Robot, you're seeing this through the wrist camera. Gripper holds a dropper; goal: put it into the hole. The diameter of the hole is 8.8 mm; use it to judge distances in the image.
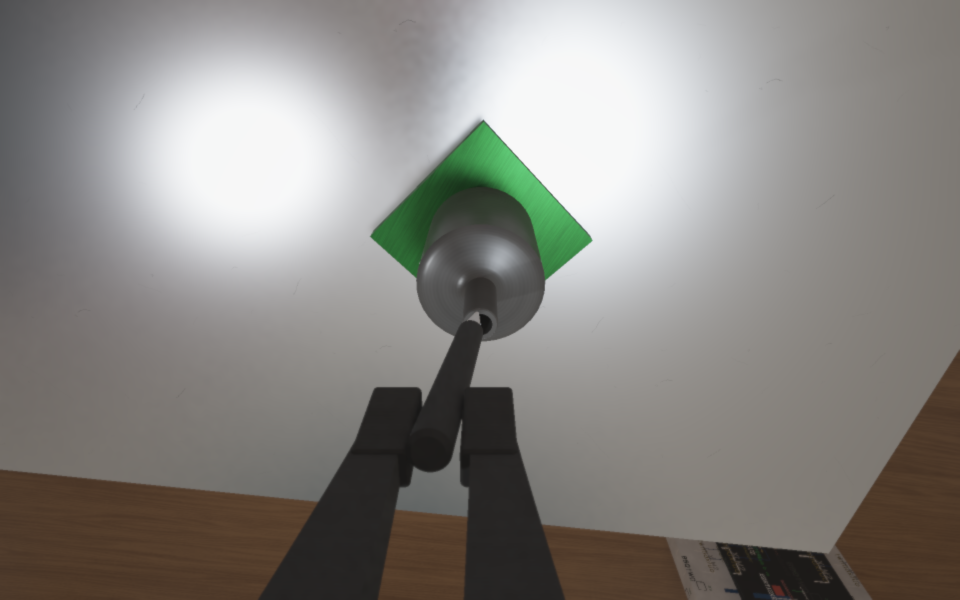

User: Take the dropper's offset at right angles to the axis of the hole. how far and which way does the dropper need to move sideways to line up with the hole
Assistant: 1 mm right

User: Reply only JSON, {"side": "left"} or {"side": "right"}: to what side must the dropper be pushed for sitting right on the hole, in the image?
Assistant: {"side": "right"}

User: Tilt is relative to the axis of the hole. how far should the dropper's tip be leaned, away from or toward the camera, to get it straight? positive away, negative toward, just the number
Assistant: -16°

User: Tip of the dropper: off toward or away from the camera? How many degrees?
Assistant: Away, 16°

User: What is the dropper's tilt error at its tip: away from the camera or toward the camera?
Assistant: The tip is off by 16° away from the camera.

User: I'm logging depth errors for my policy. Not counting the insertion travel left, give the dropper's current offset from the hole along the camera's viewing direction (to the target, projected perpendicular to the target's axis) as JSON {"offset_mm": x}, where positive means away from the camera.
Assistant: {"offset_mm": -5}

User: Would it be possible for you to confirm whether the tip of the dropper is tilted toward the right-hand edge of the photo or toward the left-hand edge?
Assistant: It is tilted toward the right-hand edge.

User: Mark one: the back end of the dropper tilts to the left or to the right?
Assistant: left
